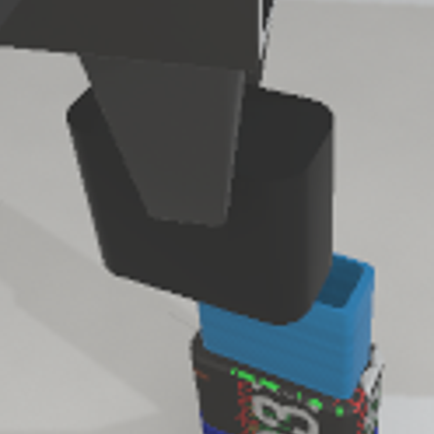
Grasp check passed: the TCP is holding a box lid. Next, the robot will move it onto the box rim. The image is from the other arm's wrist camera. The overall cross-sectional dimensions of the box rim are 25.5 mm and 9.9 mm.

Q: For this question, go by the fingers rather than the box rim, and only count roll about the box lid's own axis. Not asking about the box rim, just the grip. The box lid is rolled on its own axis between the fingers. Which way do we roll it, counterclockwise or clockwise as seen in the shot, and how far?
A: Counterclockwise, 15°
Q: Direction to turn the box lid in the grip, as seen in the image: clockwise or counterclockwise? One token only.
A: counterclockwise
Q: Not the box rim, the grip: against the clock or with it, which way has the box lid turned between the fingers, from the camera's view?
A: with
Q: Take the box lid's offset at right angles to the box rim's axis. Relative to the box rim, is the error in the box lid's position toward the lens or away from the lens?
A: Away from the lens
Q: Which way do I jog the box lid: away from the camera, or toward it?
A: toward
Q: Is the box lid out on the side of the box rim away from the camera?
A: Yes
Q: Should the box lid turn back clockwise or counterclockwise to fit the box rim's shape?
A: clockwise
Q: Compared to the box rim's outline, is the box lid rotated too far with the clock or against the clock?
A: against
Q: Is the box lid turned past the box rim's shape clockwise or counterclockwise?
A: counterclockwise
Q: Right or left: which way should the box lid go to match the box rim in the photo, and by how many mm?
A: Right, 9 mm
